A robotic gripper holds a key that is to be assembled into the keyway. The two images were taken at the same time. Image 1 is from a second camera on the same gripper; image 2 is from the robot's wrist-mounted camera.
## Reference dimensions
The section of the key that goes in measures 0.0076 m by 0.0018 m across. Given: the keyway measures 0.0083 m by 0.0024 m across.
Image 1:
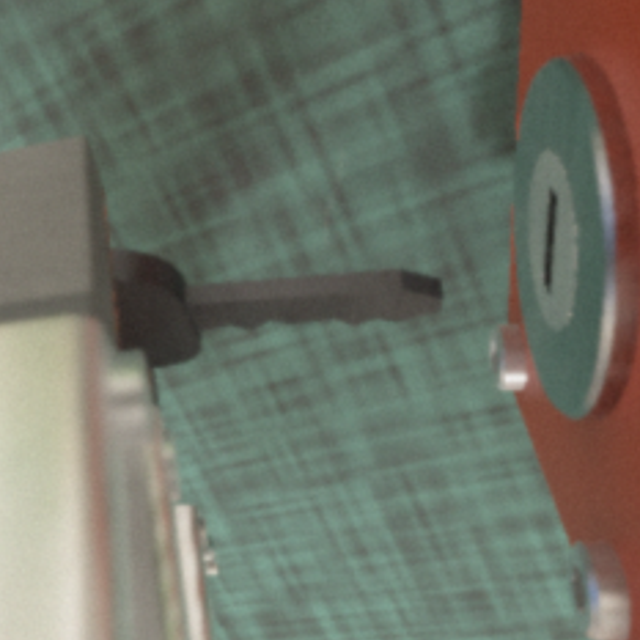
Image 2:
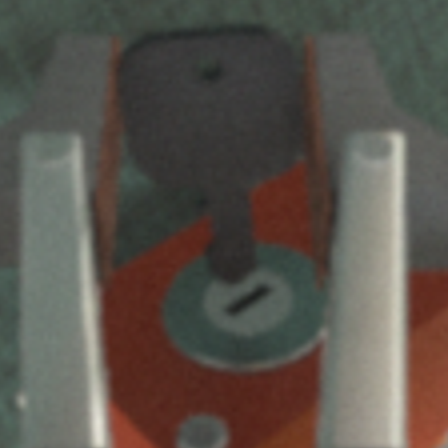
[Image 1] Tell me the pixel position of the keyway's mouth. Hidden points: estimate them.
(550, 241)
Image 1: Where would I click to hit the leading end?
(441, 294)
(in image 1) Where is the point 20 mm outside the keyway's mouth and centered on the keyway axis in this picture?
(268, 265)
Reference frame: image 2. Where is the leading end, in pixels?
(232, 280)
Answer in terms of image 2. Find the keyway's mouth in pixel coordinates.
(248, 300)
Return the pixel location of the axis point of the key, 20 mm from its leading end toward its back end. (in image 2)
(220, 175)
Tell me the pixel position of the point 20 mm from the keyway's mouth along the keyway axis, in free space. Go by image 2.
(237, 200)
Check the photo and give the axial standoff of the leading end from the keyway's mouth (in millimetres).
7
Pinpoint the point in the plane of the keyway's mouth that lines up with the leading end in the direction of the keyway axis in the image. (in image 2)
(237, 315)
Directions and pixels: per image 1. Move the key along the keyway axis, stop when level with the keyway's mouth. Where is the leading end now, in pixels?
(552, 287)
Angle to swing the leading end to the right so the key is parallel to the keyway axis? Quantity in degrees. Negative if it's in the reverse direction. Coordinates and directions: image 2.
0
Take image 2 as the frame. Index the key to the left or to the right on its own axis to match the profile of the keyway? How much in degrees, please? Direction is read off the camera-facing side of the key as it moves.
39° right
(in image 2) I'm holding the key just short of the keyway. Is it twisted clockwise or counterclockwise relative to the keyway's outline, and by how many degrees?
Clockwise, 39 degrees.
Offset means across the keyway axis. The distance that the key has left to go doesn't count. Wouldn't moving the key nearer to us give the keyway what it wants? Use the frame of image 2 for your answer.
No
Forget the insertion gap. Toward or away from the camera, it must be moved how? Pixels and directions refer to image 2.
Away from the camera
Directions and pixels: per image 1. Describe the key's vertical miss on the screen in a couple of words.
Too far down
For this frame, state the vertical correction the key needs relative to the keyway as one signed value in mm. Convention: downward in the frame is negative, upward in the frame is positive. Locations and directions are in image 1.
+4 mm
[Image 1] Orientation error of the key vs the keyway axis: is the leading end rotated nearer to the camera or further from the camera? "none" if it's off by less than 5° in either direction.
none
